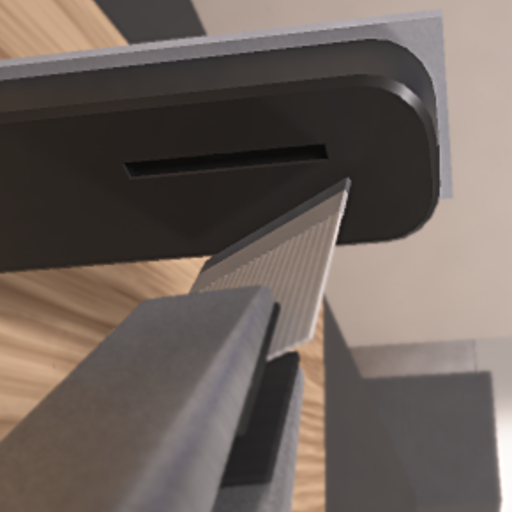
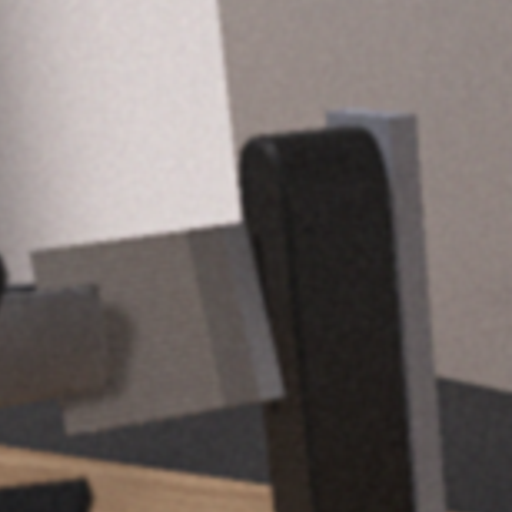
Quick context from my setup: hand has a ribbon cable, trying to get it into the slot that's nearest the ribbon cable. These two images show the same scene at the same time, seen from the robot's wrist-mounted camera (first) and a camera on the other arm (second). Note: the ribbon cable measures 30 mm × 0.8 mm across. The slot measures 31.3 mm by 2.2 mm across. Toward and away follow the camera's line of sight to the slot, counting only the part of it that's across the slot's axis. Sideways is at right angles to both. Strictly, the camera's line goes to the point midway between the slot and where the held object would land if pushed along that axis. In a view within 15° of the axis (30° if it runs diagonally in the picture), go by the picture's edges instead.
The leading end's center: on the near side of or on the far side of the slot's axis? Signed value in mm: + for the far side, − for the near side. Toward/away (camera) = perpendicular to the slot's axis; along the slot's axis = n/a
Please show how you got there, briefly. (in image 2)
Image 2: leading end at (263, 308), slot at (266, 328)
Image 1: leading end at (273, 223), slot at (224, 162)
Let g be the gap along the axis, d the offset away from image 2's camera, and s the offset downward in image 2
s ≈ -3.4 mm
In image 2 it looks 0.0 mm out along the axis: 0.96 g + 0.26 d = 0.0
In image 1 it looks 10.6 mm across the axis (right is positive): -0.84 d - 0.54 s = 10.6
Solving: g = 2.8 mm, d = -10.4 mm
=> -10.4

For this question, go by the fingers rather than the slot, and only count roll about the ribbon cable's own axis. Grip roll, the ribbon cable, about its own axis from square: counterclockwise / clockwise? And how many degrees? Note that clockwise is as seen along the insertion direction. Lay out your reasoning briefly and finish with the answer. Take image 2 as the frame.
Across its leading end, its midline runs from (244, 224) to (283, 393)
Square in the fingers, that would run from (252, 219) to (274, 394)
So it's rolled about 23° counterclockwise
=> counterclockwise, 23°

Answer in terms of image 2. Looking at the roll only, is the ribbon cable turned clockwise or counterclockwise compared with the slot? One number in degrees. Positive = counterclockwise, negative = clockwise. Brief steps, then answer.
Across its leading end, its midline runs from (244, 224) to (283, 393)
Matched to the slot, that would run from (253, 219) to (273, 394)
So it's rolled about 25° counterclockwise
=> 25
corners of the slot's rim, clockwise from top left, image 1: (124, 164), (323, 145), (326, 159), (130, 177)
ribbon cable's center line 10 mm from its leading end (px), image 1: (259, 259)
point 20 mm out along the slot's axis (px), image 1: (182, 233)
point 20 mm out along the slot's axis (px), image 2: (152, 346)
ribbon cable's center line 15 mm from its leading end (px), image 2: (174, 322)
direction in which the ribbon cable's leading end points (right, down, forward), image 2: [0.93, -0.18, 0.32]
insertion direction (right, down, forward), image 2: [0.93, -0.18, 0.33]
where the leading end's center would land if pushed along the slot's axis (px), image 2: (280, 305)
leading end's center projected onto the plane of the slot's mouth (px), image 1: (277, 214)

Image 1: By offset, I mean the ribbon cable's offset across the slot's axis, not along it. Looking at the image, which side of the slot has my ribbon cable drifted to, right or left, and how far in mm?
Right, 10.2 mm
